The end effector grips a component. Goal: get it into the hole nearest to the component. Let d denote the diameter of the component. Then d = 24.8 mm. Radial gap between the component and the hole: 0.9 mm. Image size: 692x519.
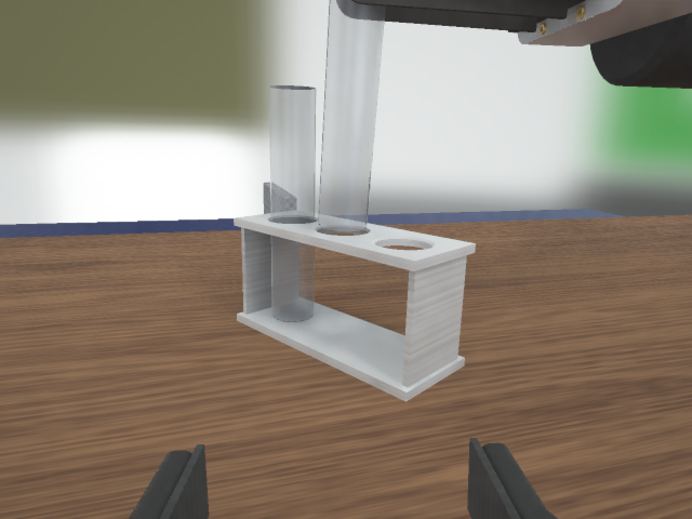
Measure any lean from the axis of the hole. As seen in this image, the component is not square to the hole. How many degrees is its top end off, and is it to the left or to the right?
2 degrees, to the right

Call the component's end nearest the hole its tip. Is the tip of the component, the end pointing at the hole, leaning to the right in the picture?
No

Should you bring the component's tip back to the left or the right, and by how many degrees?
The right, 2°

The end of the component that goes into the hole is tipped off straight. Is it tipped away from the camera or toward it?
away

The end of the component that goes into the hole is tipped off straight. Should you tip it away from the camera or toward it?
toward
